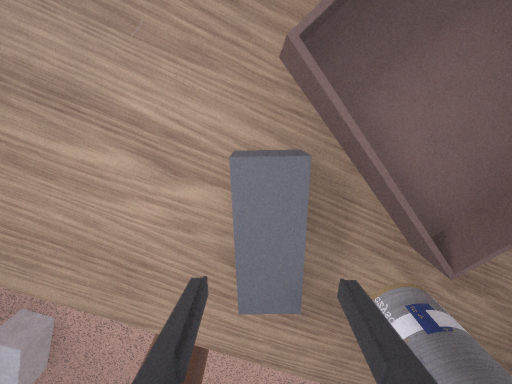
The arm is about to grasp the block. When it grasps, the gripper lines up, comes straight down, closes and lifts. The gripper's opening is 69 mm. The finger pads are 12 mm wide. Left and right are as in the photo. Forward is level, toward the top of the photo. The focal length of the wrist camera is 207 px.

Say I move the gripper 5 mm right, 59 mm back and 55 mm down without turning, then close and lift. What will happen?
It's held firmly, and lifts cleanly.

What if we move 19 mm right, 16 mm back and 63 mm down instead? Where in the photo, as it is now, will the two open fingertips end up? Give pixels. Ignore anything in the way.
[248, 245] and [330, 246]

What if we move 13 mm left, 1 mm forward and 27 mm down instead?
[196, 252] and [302, 253]
